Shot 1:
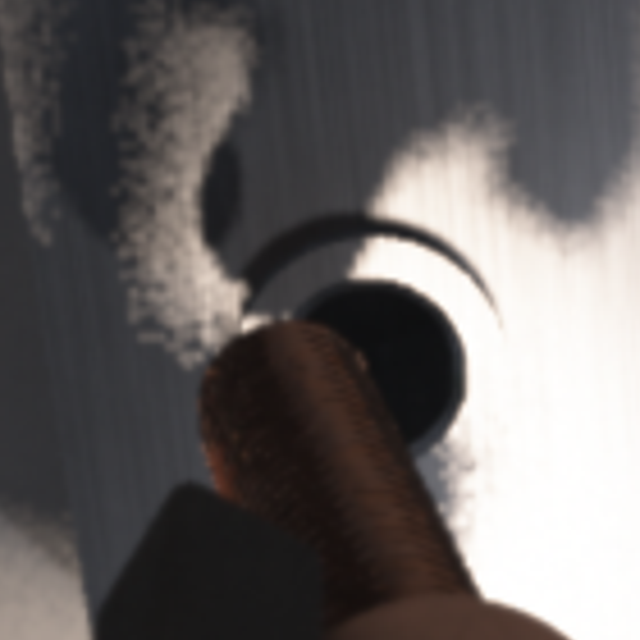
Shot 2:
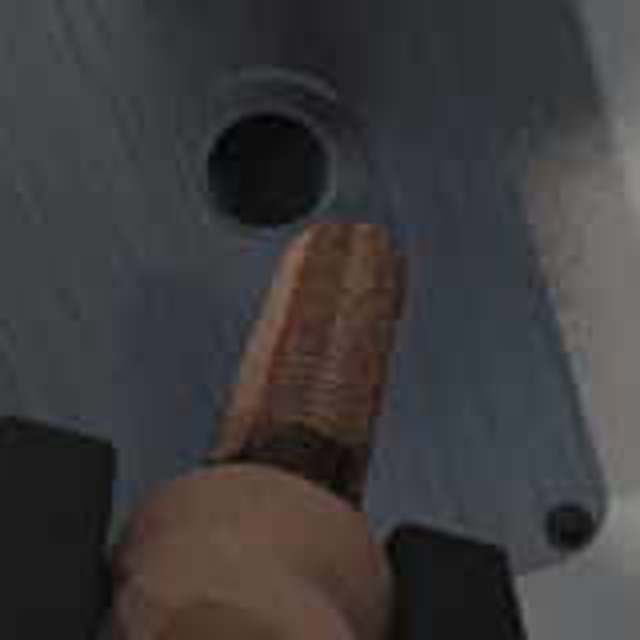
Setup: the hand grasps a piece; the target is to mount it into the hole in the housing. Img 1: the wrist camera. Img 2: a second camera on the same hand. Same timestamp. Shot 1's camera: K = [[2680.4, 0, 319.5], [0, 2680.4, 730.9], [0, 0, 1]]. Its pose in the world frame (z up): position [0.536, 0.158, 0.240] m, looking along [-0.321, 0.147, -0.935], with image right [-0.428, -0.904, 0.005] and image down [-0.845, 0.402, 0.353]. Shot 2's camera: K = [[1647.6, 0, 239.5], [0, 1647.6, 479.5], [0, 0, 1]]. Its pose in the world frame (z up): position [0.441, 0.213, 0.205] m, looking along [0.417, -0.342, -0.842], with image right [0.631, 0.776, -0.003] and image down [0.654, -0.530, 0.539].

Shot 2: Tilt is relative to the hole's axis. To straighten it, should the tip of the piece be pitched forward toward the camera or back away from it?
The tip should be pitched forward toward the camera.
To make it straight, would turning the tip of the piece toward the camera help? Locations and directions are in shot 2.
Yes
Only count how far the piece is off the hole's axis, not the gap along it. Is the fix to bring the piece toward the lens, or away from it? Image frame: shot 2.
Toward the lens, 2 mm.
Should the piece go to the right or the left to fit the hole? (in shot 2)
It should go to the left.
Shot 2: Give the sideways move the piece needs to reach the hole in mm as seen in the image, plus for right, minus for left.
-7 mm
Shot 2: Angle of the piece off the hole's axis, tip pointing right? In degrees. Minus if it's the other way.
9
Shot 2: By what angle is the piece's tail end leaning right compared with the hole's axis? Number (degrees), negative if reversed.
-9
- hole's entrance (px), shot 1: (370, 375)
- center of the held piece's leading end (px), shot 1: (282, 401)
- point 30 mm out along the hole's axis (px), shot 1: (380, 483)
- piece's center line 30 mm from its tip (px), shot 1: (355, 575)
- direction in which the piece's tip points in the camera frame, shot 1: [-0.15, -0.44, 0.89]
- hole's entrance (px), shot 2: (268, 174)
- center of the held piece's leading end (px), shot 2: (344, 275)
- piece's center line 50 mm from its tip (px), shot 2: (261, 554)
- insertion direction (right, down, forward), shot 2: [0.00, -0.54, 0.84]
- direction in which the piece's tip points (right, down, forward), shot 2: [0.17, -0.48, 0.86]
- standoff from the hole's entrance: 21 mm
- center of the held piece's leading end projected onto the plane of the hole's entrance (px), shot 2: (334, 188)
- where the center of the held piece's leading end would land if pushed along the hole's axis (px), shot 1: (285, 334)
